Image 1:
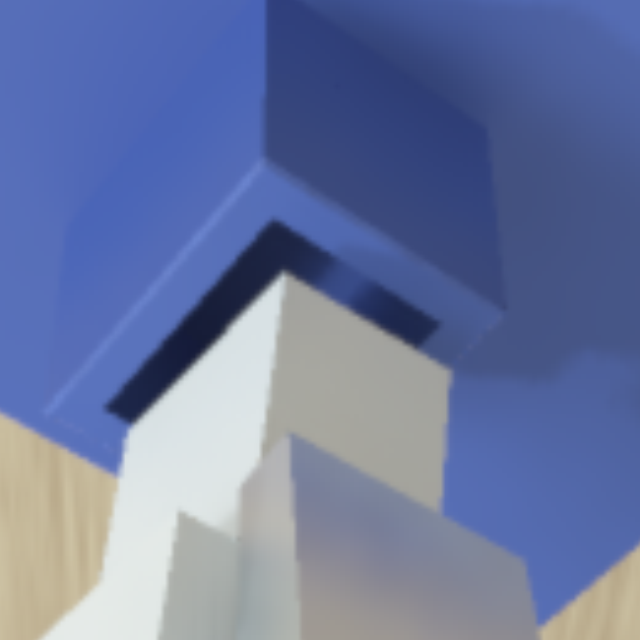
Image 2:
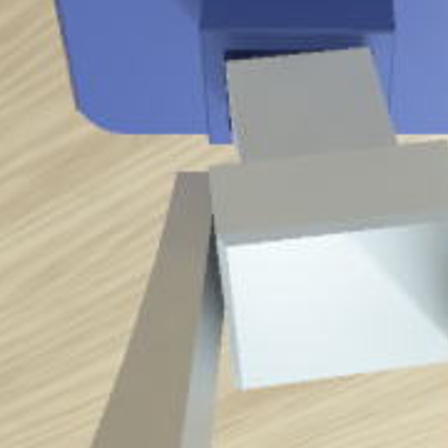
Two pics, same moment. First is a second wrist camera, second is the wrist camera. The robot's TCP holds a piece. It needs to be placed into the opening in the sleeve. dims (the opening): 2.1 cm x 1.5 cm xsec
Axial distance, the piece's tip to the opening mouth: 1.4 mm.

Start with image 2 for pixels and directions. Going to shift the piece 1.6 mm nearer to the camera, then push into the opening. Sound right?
No. That move goes the wrong way. Tilt the piece's rear end 8.0 degrees to the left, pivoting on its tip. Move the piece 1.6 mm further from the camera. Then guide it straight in.
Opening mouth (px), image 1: (269, 367)
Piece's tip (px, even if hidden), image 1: (286, 390)
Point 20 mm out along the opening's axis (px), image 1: (266, 557)
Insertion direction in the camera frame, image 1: [0.02, -0.73, 0.69]
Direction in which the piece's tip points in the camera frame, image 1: [0.10, -0.79, 0.60]
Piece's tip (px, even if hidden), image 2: (298, 88)
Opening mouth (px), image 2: (298, 91)
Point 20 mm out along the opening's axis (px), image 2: (297, 185)
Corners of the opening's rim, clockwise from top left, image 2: (223, 49), (371, 49), (367, 130), (228, 130)
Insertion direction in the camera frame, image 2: [-0.03, -0.71, 0.70]
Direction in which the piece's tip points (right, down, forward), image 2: [-0.17, -0.71, 0.68]
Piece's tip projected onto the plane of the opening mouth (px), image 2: (298, 82)
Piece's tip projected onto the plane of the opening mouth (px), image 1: (286, 378)

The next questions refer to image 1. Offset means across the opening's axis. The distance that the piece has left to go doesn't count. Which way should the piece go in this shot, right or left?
It should go left.

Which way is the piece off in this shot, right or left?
It's off to the right.
